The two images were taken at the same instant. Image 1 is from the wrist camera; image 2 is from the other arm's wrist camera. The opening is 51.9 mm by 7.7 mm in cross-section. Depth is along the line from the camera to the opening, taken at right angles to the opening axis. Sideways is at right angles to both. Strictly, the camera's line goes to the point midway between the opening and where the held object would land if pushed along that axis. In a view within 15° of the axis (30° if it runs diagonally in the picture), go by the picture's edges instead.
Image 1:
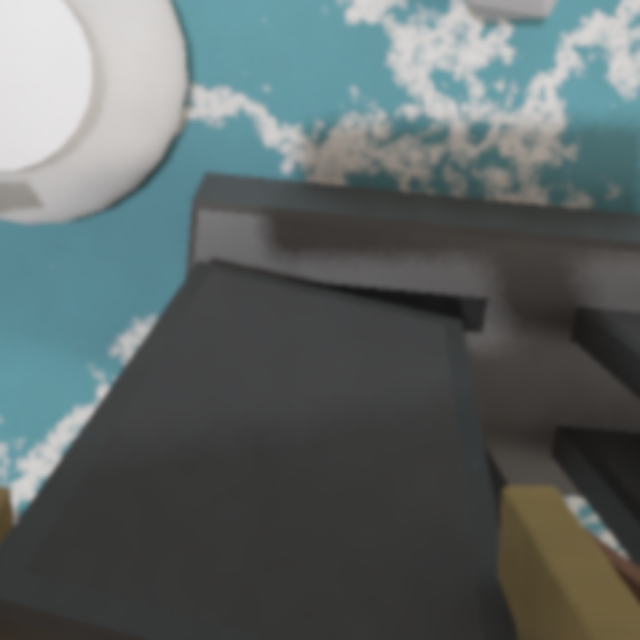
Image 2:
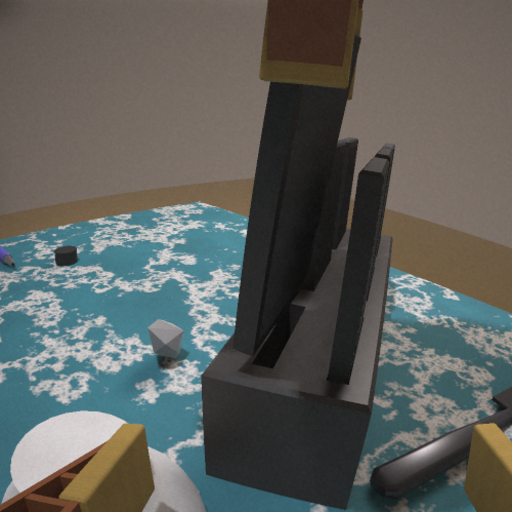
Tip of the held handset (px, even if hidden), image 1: x=324, y=304
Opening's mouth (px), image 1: x=360, y=303
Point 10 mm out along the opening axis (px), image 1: x=366, y=317
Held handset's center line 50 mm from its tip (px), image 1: x=296, y=432
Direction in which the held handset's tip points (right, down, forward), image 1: [0.15, -0.27, 0.95]
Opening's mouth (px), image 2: x=282, y=331
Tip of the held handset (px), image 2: x=273, y=314
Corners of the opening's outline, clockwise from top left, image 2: x=289, y=303, x=306, y=306, x=273, y=368, x=251, y=364
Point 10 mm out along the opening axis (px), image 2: x=284, y=308
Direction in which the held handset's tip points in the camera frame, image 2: [-0.19, 0.80, 0.57]
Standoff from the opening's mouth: 11.3 mm
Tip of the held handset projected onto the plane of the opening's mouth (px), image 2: x=271, y=341
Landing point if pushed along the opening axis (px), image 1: x=320, y=290
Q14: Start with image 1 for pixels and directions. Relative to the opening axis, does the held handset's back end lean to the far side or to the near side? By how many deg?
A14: Far side, 2°
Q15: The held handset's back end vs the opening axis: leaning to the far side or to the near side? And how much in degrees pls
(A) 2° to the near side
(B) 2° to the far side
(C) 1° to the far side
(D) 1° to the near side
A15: B
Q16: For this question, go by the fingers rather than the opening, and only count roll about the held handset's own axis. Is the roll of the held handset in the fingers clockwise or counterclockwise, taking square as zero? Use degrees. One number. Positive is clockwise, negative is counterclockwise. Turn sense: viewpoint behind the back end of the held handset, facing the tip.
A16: 11
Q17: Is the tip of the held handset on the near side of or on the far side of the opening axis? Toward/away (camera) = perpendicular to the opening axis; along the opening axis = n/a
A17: Near side
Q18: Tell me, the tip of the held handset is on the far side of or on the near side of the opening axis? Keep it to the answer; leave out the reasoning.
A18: Near side
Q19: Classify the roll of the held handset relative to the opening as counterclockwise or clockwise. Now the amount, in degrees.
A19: Clockwise, 6°
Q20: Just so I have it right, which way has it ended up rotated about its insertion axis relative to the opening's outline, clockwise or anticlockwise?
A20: Clockwise
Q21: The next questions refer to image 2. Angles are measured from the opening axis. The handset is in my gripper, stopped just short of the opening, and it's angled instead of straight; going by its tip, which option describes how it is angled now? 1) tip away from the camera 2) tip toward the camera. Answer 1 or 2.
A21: 1
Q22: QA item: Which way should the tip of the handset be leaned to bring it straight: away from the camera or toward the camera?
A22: The tip should be leaned 9° toward the camera.
